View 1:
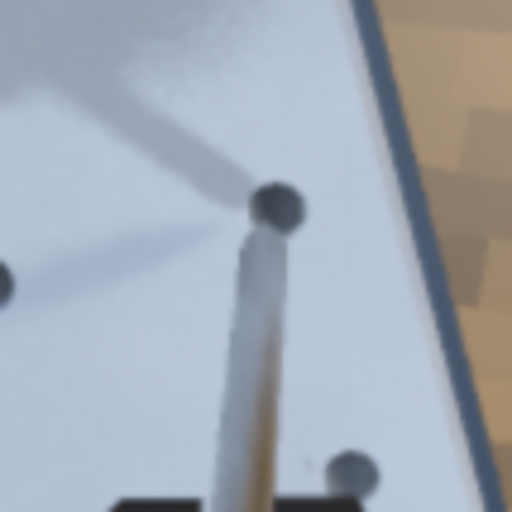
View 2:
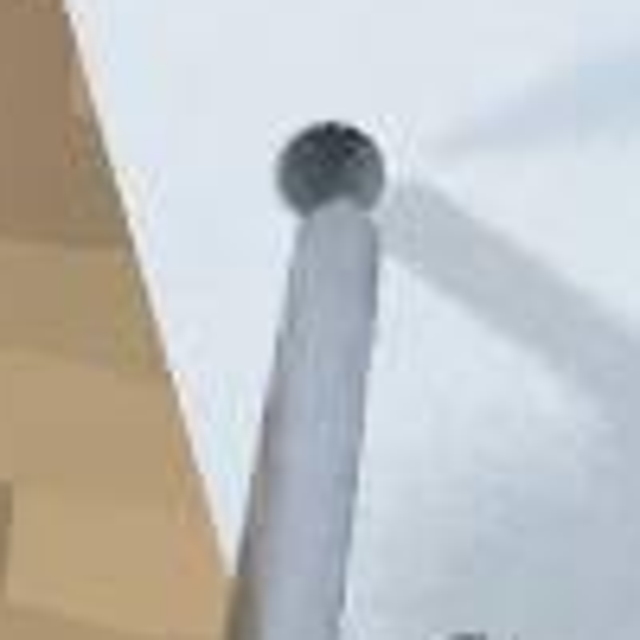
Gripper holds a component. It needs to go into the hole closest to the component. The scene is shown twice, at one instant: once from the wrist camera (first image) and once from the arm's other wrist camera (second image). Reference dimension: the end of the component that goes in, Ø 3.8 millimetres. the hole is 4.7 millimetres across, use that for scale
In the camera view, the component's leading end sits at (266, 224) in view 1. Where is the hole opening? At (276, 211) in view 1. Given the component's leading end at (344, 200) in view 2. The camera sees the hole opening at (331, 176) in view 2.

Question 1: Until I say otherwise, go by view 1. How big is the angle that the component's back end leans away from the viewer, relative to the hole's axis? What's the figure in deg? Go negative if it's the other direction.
0
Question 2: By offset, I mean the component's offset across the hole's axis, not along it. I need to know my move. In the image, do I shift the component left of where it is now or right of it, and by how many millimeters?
Right of it, 0.7 mm
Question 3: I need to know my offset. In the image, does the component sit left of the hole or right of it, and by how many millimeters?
Left of it, 0.7 mm
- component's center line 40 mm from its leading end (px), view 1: (245, 470)
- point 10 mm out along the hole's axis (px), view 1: (273, 257)
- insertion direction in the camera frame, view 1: [-0.05, -0.18, 0.98]
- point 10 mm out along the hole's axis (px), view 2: (317, 260)
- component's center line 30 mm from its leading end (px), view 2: (300, 504)
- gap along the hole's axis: 2.9 mm
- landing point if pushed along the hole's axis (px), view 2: (348, 176)
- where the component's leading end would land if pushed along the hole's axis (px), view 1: (267, 211)
